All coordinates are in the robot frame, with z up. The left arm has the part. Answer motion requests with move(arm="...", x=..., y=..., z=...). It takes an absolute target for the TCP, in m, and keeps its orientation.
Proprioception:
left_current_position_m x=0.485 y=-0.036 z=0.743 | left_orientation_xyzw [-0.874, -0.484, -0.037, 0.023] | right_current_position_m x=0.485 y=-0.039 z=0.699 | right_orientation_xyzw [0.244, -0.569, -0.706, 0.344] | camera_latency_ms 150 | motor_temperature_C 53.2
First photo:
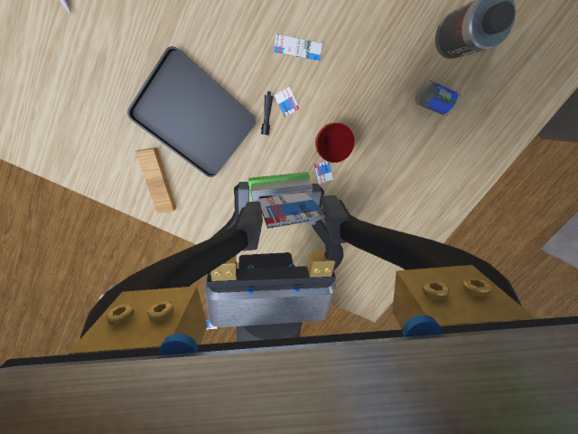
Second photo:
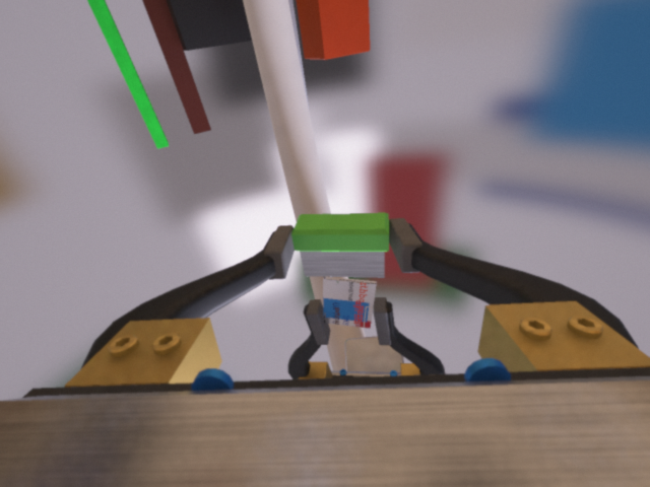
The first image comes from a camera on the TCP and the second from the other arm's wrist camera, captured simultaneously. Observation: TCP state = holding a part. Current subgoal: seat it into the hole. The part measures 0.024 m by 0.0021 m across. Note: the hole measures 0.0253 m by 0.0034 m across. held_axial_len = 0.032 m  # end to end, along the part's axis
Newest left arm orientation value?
[-0.874, -0.484, -0.037, 0.023]
